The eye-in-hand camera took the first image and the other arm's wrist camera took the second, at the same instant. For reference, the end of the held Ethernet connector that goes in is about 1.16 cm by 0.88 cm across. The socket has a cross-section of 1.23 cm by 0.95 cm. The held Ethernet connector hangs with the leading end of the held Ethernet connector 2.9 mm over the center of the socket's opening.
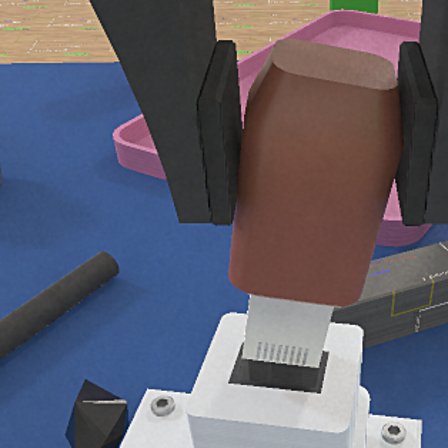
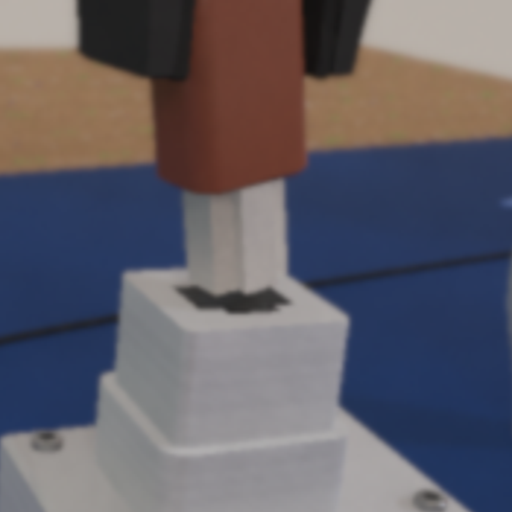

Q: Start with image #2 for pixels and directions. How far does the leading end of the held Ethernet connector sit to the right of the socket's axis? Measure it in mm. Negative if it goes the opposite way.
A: 0
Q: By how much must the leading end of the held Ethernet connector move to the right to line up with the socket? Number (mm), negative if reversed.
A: 0
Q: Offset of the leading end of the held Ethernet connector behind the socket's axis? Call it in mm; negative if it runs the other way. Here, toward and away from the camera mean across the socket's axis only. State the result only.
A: -1
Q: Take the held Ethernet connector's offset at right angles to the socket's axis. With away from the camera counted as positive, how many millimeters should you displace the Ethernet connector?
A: 1 mm
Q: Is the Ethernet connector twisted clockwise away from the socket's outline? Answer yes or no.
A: No
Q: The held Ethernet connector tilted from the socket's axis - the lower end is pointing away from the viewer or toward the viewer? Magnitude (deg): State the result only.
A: 5 degrees away
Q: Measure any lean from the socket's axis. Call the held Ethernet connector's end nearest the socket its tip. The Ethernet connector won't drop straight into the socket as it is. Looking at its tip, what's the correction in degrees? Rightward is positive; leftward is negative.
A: -9°
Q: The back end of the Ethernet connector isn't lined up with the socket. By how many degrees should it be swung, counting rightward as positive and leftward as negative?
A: +9°
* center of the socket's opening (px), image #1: (280,367)
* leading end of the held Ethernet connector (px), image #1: (281,348)
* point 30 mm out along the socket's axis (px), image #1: (271,195)
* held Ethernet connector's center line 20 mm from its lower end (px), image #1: (301,242)
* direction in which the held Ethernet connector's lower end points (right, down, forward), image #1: [-0.18, 0.71, 0.68]
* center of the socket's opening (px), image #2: (232,295)
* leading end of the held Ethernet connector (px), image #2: (238,278)
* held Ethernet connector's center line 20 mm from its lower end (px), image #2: (230,136)
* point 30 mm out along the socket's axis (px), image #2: (256,79)
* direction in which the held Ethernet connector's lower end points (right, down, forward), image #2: [0.06, 0.95, 0.32]
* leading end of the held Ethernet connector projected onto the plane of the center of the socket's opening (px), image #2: (235,298)
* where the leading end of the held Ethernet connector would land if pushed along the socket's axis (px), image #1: (281,362)
